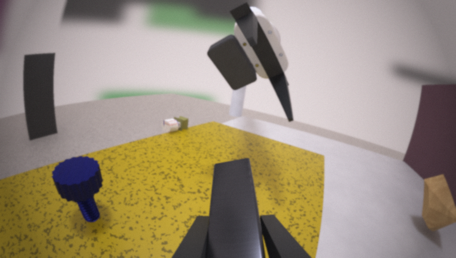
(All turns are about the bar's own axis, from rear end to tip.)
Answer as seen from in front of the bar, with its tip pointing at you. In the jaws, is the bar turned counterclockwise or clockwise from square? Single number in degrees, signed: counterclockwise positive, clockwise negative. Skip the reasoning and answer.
-13
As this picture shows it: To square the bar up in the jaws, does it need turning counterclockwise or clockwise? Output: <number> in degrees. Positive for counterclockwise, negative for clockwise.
-13
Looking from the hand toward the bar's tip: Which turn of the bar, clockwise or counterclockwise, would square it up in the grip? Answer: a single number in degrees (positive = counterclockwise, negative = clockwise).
-13
